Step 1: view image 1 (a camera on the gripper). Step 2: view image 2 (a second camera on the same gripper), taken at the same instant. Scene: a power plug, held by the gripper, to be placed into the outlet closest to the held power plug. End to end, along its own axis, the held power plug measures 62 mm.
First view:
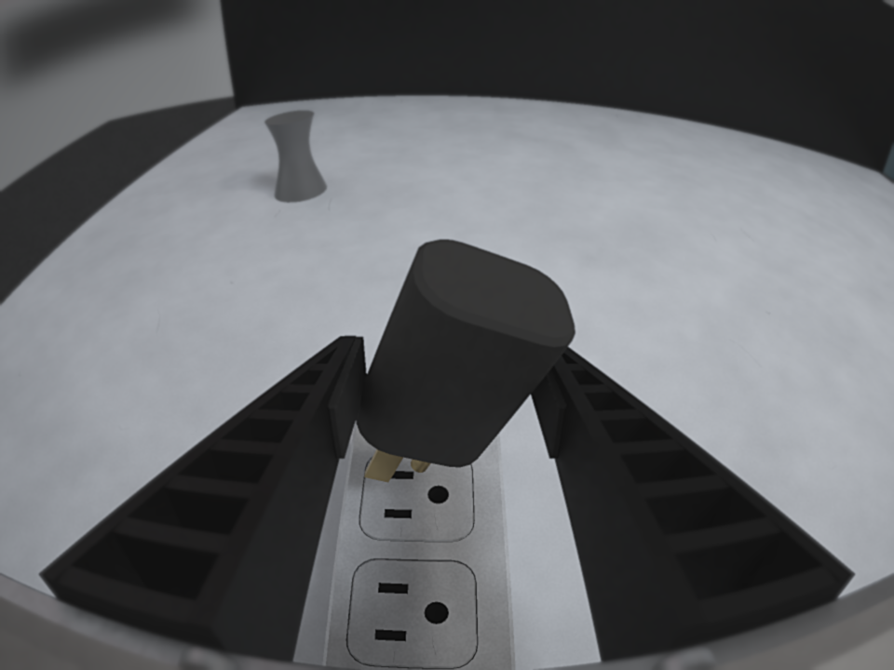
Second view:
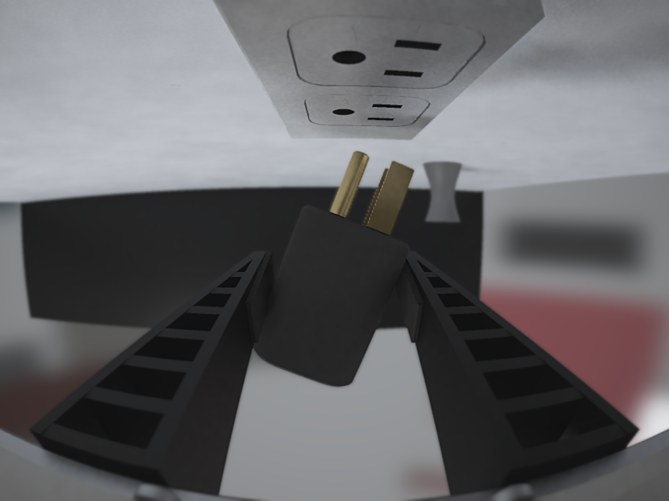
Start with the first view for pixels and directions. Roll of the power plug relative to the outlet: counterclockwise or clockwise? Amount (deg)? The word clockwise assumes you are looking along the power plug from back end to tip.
0 degrees
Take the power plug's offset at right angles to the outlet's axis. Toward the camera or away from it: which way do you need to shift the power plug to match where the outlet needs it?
Toward
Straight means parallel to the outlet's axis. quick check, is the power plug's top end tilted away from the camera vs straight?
no
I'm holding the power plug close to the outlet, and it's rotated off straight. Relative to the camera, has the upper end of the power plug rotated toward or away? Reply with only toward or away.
toward
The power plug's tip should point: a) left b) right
b
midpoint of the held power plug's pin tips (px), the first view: [397, 461]
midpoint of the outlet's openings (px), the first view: [417, 494]
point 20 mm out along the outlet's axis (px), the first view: [413, 456]
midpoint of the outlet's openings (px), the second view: [365, 112]
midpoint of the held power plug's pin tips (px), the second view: [381, 161]
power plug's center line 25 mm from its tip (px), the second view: [349, 245]
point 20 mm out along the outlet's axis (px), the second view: [365, 184]
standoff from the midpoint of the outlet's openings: 13.3 mm
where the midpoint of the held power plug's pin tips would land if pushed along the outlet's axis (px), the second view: [381, 115]
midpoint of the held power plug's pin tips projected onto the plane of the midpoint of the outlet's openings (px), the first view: [401, 486]
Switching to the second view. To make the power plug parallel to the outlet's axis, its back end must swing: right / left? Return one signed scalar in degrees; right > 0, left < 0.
+21
